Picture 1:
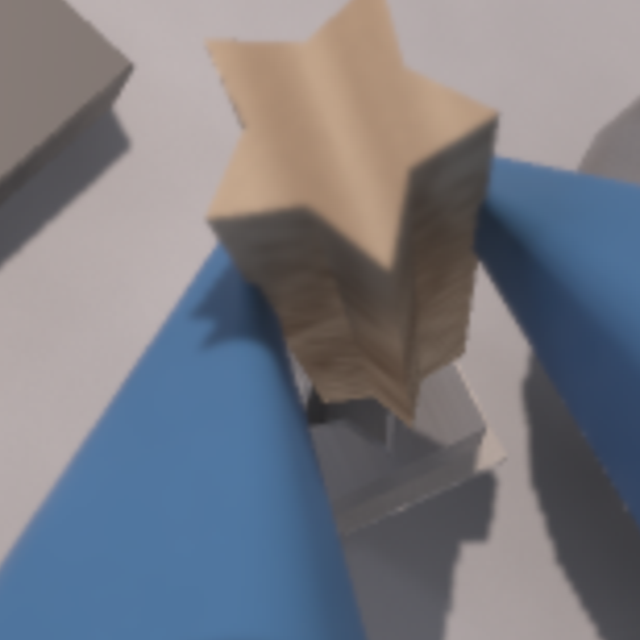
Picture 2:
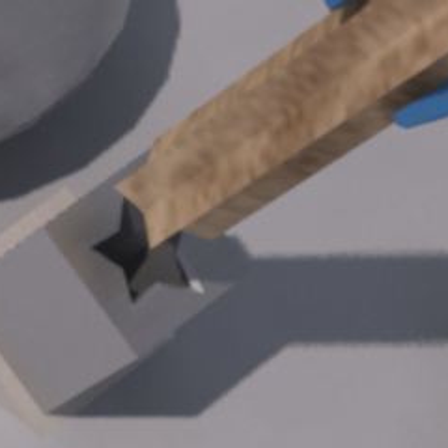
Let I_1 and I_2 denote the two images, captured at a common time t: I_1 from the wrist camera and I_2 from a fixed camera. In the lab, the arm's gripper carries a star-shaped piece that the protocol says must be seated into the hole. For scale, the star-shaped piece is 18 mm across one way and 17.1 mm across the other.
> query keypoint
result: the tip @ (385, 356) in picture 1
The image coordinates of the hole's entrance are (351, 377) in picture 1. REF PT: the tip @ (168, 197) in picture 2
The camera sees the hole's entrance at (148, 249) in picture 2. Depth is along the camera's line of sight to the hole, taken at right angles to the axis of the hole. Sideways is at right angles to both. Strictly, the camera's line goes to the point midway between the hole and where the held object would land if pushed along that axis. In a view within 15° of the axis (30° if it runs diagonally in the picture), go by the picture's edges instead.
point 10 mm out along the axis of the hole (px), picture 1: (347, 367)
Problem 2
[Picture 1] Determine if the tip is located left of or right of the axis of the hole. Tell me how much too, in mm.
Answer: right, 4.8 mm
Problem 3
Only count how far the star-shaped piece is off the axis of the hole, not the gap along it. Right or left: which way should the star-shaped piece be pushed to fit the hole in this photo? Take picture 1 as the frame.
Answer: It should be pushed to the left.
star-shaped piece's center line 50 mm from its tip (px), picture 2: (333, 85)
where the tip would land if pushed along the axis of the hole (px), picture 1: (388, 368)
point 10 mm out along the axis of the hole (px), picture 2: (177, 229)
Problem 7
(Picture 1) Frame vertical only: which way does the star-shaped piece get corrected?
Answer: Toward the bottom
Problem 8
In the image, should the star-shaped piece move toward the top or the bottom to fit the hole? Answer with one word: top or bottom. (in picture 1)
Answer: bottom
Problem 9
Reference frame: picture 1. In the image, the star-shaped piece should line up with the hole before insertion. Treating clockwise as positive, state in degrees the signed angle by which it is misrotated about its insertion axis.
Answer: +7°
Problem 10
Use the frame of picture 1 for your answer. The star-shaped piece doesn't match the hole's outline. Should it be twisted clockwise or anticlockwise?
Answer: anticlockwise
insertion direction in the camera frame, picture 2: [-0.31, 0.22, 0.92]
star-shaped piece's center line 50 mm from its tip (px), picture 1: (369, 280)
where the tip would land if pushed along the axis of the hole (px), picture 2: (134, 221)
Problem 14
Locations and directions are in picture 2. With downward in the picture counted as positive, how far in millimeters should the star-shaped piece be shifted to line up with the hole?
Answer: +4.8 mm
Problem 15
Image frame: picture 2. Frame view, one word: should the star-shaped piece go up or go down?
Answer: down
